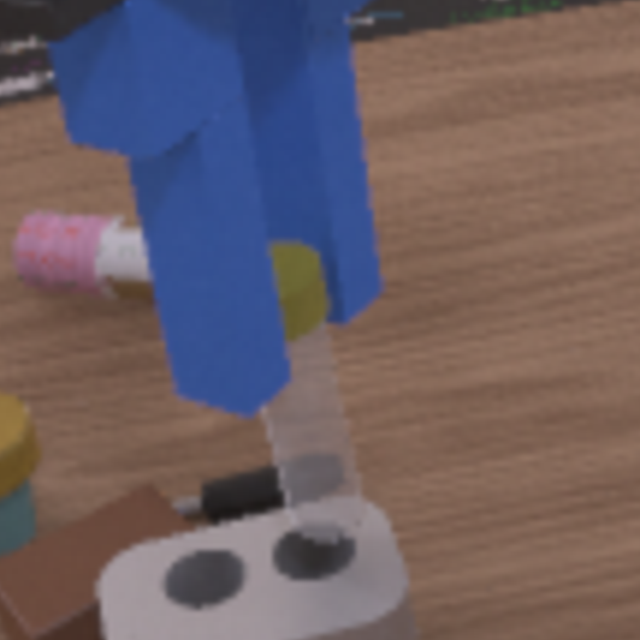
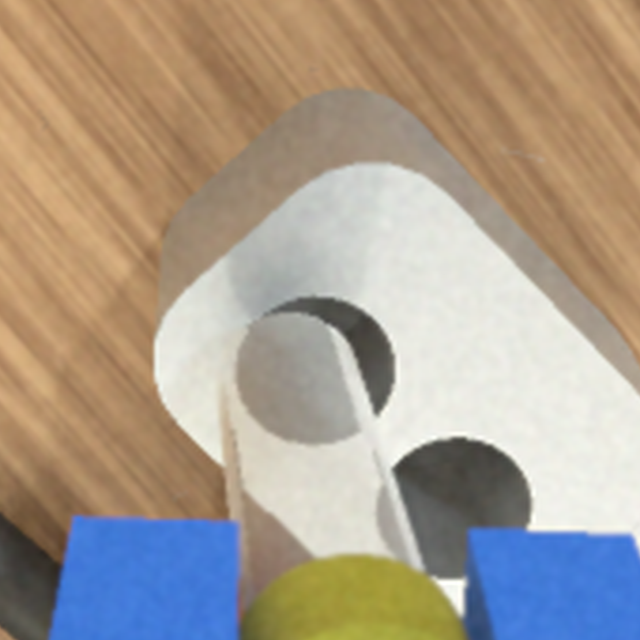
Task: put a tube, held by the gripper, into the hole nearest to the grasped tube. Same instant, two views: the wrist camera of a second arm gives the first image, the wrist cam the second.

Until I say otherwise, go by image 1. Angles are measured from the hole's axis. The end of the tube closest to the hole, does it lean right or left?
It leans right.
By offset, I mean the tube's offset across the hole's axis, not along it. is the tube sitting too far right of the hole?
yes
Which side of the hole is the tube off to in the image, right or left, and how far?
Right, 4 mm
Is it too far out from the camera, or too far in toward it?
Too far out from the camera, 1 mm.
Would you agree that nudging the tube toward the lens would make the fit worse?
No
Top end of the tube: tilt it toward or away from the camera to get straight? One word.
away
